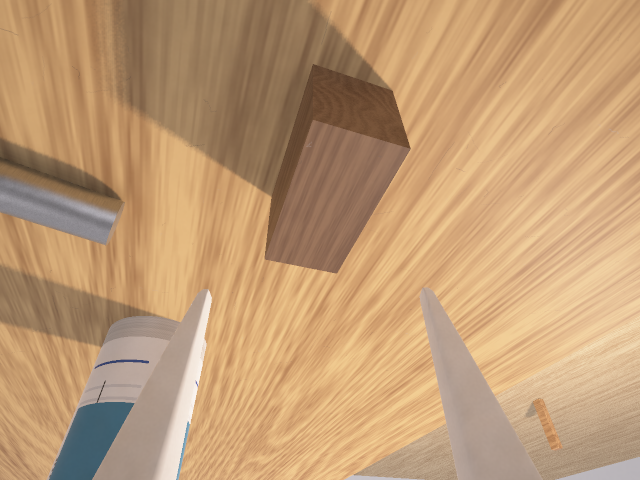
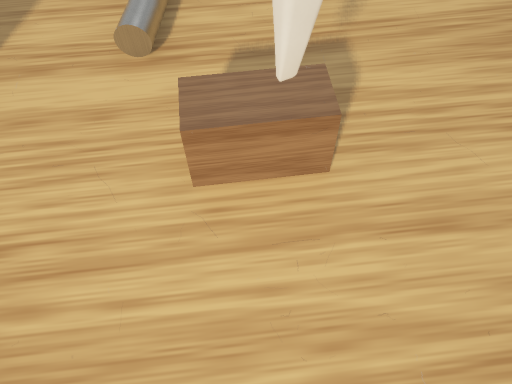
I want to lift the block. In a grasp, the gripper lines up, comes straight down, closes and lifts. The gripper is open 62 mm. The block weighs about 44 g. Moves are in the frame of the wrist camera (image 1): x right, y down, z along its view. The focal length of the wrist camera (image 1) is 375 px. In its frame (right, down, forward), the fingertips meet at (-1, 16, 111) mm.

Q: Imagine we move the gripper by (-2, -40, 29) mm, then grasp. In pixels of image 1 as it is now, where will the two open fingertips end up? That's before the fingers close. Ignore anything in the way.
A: (228, 176) and (394, 175)

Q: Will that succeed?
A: Yes

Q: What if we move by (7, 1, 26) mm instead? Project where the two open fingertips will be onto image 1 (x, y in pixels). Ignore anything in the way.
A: (251, 287) and (420, 286)

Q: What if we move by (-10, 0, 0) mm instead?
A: (174, 294) and (385, 292)
